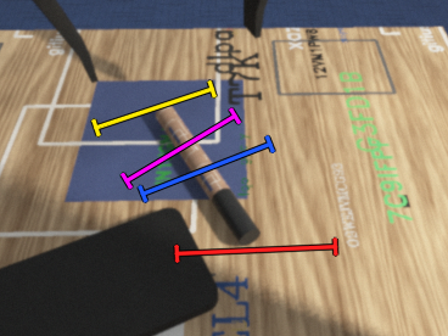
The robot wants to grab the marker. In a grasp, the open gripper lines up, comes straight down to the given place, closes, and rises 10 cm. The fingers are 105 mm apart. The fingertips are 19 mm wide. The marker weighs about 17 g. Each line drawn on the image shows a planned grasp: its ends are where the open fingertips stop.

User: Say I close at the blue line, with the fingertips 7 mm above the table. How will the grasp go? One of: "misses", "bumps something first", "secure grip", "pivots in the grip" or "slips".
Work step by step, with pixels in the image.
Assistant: Open fingertips: (142, 193) and (270, 144)
Way in: clear.
The fingers overlap it by 9 mm from their tips.
Width at the pads: 15 mm
Once gripped, the pads press on it head-on.
Weight: about 17 g
Center of mass: (203, 169), 1 mm horizontally from the middle of where it's gripped
The pads can hold that.
Answer: secure grip
